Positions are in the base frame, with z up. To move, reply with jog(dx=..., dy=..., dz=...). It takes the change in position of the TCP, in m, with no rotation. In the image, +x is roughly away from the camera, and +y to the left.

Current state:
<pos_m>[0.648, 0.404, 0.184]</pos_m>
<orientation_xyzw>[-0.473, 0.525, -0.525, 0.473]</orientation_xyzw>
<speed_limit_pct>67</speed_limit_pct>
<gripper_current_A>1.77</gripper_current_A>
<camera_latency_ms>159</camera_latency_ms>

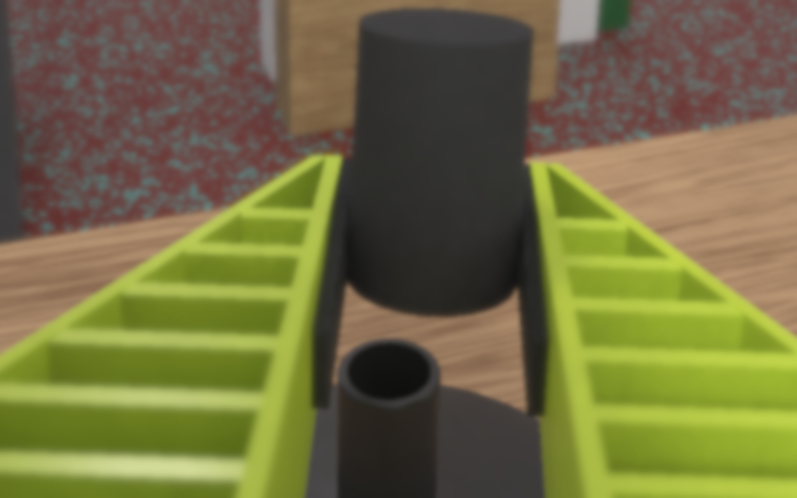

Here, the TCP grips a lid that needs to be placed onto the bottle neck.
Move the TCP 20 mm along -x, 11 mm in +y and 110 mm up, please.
jog(dx=-0.020, dy=0.011, dz=0.110)
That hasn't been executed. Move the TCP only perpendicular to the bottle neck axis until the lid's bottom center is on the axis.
jog(dx=0.004, dy=0.004, dz=0.000)
